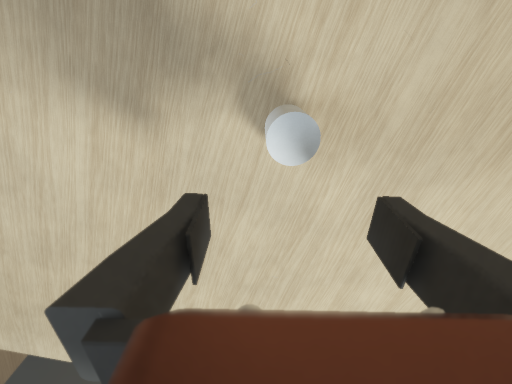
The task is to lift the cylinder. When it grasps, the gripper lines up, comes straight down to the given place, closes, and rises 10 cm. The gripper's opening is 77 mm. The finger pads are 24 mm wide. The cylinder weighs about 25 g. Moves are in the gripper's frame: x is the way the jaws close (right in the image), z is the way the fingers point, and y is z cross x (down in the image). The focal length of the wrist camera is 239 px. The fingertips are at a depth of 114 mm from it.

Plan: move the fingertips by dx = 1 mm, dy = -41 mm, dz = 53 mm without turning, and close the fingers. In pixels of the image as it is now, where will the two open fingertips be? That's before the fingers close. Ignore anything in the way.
[221, 111] and [350, 112]

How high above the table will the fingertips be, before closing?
23 mm

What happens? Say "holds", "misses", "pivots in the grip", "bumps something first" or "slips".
holds

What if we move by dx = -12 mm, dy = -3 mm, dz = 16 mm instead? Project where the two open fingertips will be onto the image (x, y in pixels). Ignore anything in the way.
[193, 194] and [337, 196]

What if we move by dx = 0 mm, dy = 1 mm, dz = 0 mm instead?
[209, 217] and [370, 220]

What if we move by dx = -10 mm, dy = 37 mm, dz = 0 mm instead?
[196, 272] and [337, 275]
